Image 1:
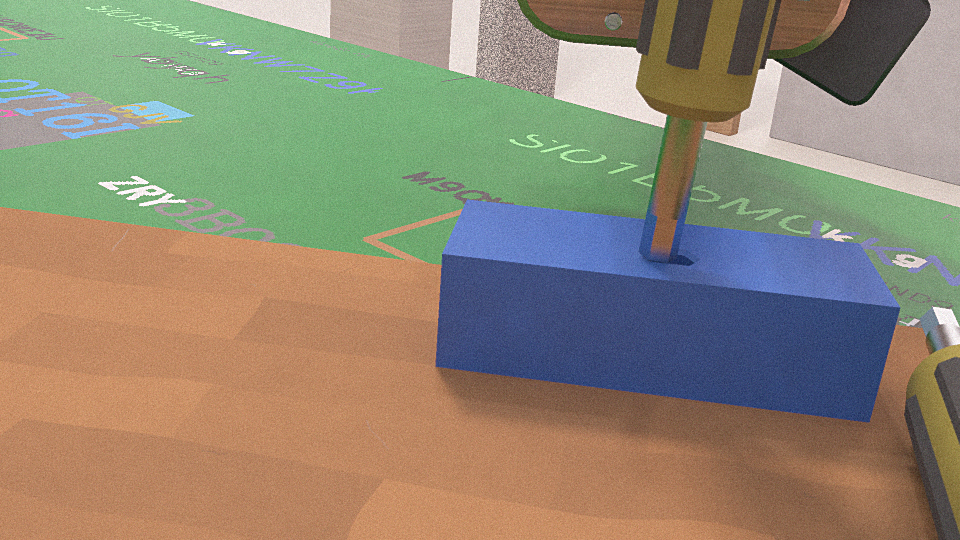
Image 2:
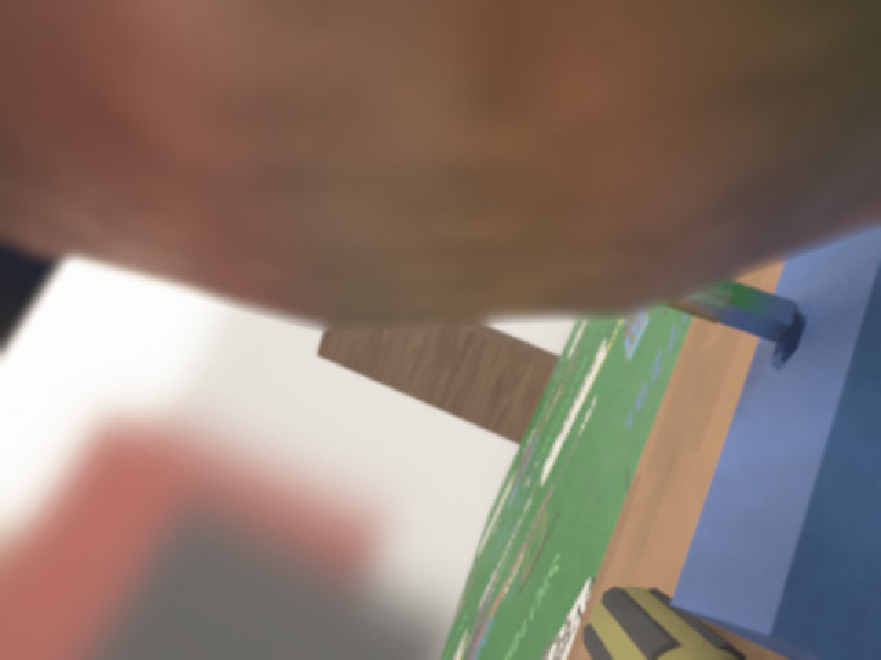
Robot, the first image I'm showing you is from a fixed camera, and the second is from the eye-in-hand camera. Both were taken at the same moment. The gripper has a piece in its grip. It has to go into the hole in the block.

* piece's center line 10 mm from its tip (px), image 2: (724, 300)
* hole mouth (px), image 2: (788, 341)
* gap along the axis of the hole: 0.3 mm
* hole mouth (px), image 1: (675, 256)
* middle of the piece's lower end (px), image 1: (657, 257)
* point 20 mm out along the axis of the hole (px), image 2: (663, 290)
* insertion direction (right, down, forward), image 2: [0.91, 0.39, -0.11]
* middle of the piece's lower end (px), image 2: (786, 321)

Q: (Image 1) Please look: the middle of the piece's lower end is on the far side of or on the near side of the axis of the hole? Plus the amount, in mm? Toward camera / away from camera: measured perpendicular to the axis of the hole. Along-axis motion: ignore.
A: 2.8 mm to the near side

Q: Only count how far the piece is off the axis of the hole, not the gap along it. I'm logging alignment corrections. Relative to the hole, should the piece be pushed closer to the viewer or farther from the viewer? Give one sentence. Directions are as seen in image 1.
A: It should be pushed farther from the viewer.

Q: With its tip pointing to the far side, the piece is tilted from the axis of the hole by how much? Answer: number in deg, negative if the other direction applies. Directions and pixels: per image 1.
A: 0
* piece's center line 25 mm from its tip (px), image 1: (682, 142)
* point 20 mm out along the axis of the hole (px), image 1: (690, 165)

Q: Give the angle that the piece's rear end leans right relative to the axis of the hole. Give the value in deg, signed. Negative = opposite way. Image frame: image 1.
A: 3

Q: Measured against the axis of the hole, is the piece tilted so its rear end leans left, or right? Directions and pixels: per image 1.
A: right
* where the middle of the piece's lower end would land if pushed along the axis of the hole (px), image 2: (788, 322)
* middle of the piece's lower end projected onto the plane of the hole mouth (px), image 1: (656, 258)
